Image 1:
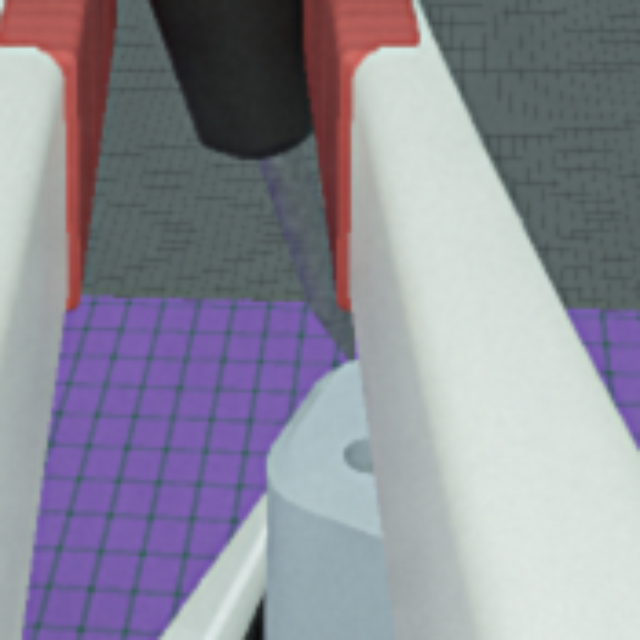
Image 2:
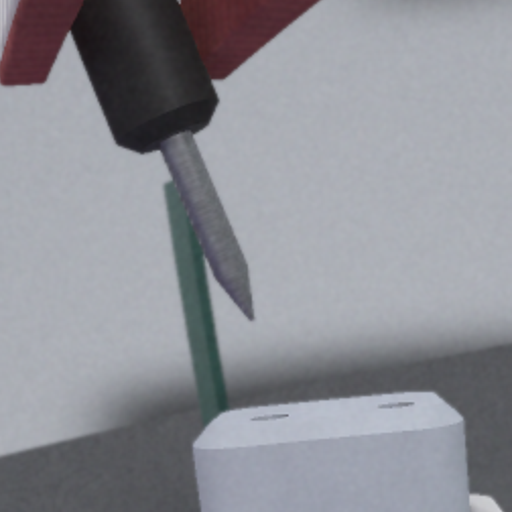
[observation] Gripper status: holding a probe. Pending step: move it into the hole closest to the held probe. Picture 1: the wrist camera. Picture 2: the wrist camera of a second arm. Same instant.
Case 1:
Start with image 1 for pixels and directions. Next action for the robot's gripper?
Tilt the probe's back end 18° to the right, pivoting on its tip. Move the probe 1.6 mm to the right and 2.8 mm away from the viewer. Then guide it straight in.
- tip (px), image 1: (351, 360)
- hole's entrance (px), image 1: (368, 456)
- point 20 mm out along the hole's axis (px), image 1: (372, 254)
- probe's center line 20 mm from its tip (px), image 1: (280, 157)
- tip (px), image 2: (252, 320)
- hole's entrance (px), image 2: (269, 417)
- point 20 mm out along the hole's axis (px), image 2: (252, 246)
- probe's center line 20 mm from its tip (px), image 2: (182, 157)
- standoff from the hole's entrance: 11.5 mm
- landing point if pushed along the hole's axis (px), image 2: (263, 421)
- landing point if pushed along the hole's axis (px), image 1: (349, 476)
